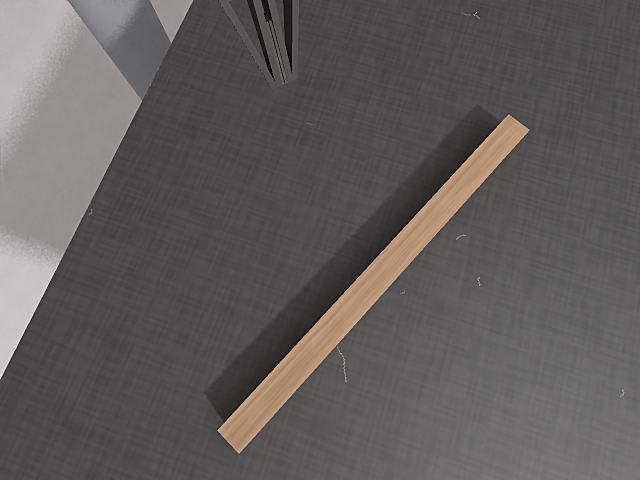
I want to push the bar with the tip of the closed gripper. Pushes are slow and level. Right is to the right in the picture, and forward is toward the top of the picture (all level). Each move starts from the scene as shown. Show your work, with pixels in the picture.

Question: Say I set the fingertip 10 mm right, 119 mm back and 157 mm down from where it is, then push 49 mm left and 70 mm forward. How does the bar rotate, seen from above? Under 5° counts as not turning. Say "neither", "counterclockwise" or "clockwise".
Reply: Center of mass: [385, 269]
Path: [319, 416] to [243, 300]
Looking along the push, its line passes 86 mm left of the center of mass.
Pushing on the left turns it clockwise.
Answer: clockwise

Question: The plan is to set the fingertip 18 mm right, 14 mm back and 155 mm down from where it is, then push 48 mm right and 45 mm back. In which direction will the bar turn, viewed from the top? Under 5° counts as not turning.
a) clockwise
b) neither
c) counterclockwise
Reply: Center of mass: [385, 269]
Path: [330, 245] to [407, 314]
Looking along the push, its line passes 12 mm right of the center of mass.
Pushing on the right turns it counterclockwise.
Answer: c

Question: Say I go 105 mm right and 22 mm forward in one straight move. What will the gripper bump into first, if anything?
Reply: Path of the gripper's tip: [282, 79] to [617, 17]
Height above the table: 162 mm to 162 mm
Nothing is in the way.
Answer: Nothing

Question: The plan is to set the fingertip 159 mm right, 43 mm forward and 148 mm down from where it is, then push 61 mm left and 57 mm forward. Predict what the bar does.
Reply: Center of mass: [385, 269]
Path: [537, 162] to [441, 89]
Looking along the push, its line passes 125 mm right of the center of mass.
Pushing on the right turns it counterclockwise.
Answer: It slides, and turns counterclockwise by about 20° (seen from above).

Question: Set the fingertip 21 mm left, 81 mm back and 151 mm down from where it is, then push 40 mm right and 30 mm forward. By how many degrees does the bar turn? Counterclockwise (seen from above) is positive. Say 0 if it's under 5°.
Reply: Center of mass: [385, 269]
Path: [268, 351] to [333, 301]
Looking along the push, its line passes 4 mm left of the center of mass.
That leaves almost no lever to turn it.
Answer: 0

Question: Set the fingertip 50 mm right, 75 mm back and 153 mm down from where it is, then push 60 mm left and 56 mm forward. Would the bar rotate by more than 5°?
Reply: Center of mass: [385, 269]
Path: [383, 340] to [288, 252]
Looking along the push, its line passes 35 mm left of the center of mass.
Pushing on the left turns it clockwise.
Answer: Yes.

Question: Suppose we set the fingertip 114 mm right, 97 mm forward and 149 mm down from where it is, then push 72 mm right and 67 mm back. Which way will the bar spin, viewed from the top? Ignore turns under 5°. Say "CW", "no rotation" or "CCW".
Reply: Center of mass: [385, 269]
Path: [464, 92] to [580, 180]
Looking along the push, its line passes 135 mm left of the center of mass.
Pushing on the left turns it clockwise.
Answer: CW
